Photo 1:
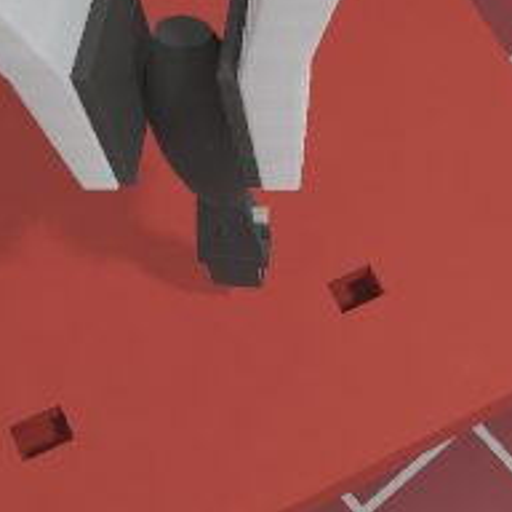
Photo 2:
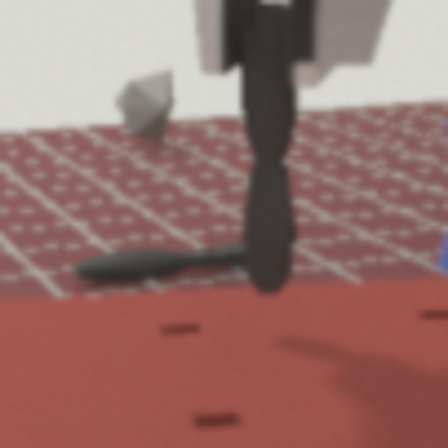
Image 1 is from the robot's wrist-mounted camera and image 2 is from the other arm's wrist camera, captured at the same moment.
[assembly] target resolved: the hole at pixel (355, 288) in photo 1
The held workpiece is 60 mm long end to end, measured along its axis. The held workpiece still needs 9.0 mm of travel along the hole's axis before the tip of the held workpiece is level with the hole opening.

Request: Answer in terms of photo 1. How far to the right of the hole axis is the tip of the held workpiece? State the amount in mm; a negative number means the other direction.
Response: -19.1

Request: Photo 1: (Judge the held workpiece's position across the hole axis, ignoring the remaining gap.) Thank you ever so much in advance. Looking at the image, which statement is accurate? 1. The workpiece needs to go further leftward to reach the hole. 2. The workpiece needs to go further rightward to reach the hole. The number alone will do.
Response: 2

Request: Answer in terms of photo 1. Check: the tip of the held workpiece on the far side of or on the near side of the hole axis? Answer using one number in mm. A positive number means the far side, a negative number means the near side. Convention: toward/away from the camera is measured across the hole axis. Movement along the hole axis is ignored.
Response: -0.5

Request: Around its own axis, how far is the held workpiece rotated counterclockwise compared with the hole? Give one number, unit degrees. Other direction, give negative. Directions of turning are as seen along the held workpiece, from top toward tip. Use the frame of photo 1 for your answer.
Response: -31
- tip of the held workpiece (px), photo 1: [242, 278]
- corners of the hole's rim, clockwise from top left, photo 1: [326, 283], [368, 264], [385, 293], [342, 313]
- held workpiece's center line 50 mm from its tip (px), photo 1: [198, 93]
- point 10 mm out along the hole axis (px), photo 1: [357, 264]
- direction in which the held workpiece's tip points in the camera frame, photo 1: [-0.08, 0.37, 0.93]
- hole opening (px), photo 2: [181, 329]
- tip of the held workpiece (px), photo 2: [269, 292]
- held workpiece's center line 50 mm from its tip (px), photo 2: [269, 53]
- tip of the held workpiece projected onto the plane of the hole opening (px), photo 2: [269, 333]
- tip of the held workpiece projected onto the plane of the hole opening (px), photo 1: [247, 299]

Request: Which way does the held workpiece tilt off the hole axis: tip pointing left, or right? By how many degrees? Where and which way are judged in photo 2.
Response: 0 degrees

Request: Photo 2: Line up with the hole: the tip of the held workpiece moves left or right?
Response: left

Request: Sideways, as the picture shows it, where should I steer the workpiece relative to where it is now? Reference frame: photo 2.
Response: Further left

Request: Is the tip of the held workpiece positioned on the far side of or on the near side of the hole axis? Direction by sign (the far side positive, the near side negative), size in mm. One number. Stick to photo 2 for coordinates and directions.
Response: -3.8

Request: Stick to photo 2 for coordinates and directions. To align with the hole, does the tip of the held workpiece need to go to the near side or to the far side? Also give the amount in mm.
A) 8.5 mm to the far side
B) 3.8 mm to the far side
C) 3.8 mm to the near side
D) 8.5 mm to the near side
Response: B
